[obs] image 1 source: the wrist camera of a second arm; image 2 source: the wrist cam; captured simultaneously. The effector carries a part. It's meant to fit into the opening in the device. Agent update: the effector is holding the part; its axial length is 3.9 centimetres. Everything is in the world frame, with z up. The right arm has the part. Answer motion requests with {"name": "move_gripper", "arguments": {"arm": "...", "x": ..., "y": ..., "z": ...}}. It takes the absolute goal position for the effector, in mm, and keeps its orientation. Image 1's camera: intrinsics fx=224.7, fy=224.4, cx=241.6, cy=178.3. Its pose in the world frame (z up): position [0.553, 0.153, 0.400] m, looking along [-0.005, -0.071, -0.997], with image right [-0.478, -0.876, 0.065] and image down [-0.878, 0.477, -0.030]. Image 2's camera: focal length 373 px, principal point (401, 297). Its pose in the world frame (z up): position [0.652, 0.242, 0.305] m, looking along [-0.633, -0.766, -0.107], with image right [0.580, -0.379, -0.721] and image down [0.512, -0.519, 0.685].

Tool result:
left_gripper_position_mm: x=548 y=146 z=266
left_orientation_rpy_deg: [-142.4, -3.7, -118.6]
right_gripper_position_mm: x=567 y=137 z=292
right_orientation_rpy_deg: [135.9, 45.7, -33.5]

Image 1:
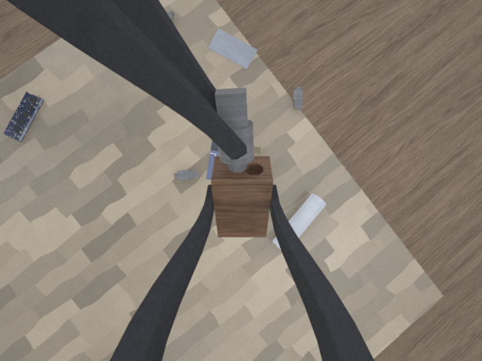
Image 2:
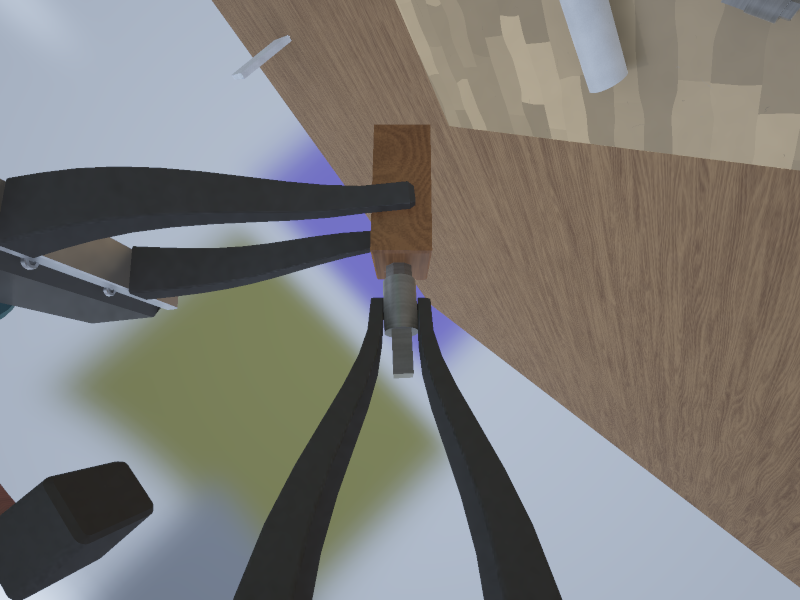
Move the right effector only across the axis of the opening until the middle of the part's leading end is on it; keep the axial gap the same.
{"name": "move_gripper", "arguments": {"arm": "right", "x": 563, "y": 130, "z": 293}}
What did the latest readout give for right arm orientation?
[135.9, 45.7, -33.5]
